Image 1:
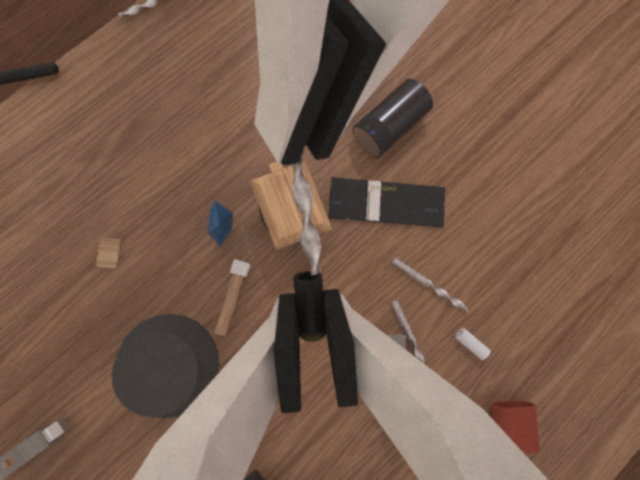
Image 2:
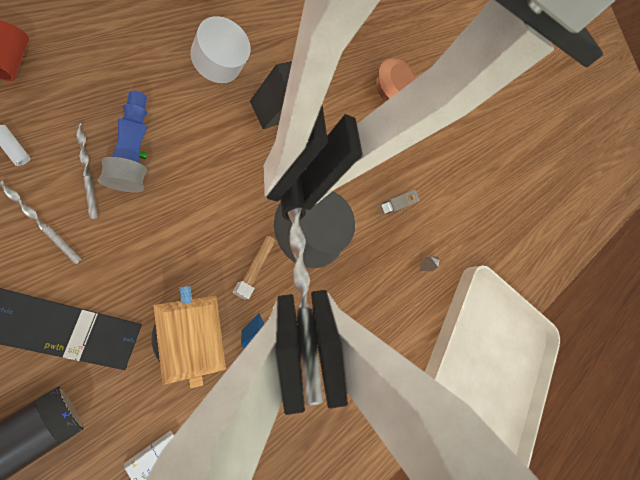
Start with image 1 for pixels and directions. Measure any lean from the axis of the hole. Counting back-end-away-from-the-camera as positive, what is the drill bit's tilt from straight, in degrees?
10.3 degrees

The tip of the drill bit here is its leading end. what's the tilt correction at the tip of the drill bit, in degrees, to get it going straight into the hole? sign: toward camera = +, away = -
-10.3°

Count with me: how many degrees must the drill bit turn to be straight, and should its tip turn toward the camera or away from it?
10.3 degrees, away from the camera.

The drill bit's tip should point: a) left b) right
a

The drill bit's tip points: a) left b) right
b

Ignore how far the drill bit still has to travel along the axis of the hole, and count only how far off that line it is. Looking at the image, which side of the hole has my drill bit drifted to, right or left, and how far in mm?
Right, 3.2 mm

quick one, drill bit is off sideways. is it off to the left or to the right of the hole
to the right

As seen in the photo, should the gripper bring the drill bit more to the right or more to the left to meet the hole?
It should bring it more to the left.

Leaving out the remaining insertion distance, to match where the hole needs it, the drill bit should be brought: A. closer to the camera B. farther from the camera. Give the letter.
B

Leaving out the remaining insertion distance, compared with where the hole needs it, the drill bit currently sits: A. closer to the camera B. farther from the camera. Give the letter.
A
